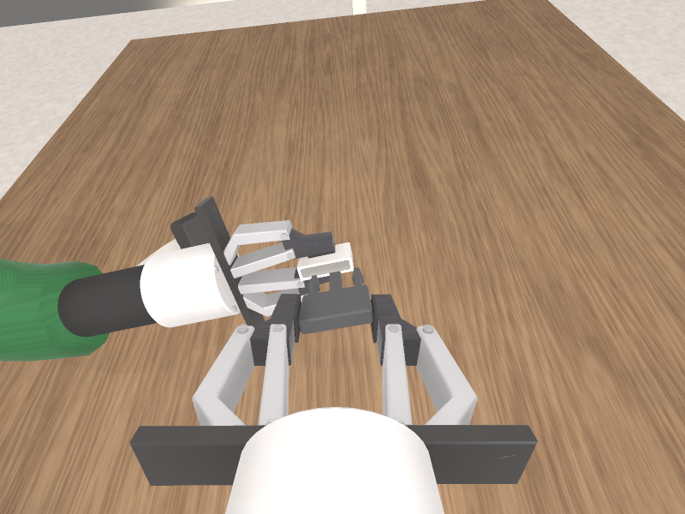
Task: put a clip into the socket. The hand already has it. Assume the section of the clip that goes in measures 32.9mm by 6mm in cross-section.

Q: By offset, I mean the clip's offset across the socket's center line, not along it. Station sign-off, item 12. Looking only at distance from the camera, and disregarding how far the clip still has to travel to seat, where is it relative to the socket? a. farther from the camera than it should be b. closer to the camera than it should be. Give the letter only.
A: b
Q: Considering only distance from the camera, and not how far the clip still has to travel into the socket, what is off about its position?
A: It is too close to the camera
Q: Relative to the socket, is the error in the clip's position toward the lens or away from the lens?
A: Toward the lens
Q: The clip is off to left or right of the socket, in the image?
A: Right
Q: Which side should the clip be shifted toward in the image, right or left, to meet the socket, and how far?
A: Left, 7 mm
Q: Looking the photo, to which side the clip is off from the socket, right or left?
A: Right
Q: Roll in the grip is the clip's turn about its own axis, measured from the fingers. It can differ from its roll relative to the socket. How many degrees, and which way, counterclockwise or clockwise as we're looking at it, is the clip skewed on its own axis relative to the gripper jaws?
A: 12 degrees counterclockwise
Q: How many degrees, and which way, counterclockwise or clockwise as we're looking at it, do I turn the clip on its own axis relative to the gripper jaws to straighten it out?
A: 12 degrees clockwise
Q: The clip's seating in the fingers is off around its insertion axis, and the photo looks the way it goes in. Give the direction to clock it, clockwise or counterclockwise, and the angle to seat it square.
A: clockwise, 12°
